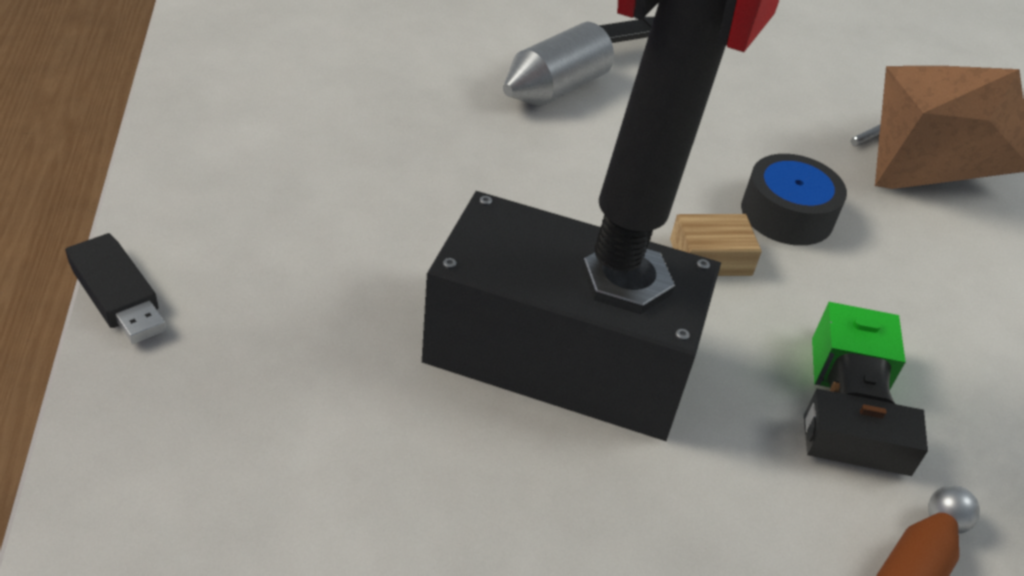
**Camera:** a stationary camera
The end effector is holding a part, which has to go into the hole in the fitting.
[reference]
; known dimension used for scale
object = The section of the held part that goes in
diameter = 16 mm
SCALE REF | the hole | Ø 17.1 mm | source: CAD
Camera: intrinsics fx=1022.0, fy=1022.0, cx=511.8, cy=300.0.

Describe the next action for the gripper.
Swing the part's top 3.3° to the left, pivoting on its tip. Move the part 4.6 mm to the right and 2.7 mm toward the viewer. Then guide it straight in.

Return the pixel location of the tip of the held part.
(618, 255)

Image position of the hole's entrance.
(629, 270)

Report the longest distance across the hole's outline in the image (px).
55 px

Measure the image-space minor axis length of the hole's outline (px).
36 px

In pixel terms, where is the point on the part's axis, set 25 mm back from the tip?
(637, 195)

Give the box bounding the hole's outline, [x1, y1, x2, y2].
[602, 252, 656, 289]

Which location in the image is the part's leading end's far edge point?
(622, 240)

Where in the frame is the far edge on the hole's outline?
(633, 253)

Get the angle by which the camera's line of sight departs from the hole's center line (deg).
48.3°

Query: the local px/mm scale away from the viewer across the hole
2.1

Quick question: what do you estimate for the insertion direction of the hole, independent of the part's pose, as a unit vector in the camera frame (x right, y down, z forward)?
[-0.10, 0.70, 0.70]

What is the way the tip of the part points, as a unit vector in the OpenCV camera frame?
[-0.15, 0.68, 0.72]

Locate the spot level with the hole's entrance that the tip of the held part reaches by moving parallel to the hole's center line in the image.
(616, 261)

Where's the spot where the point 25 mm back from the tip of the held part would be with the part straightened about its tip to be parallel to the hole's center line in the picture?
(633, 193)
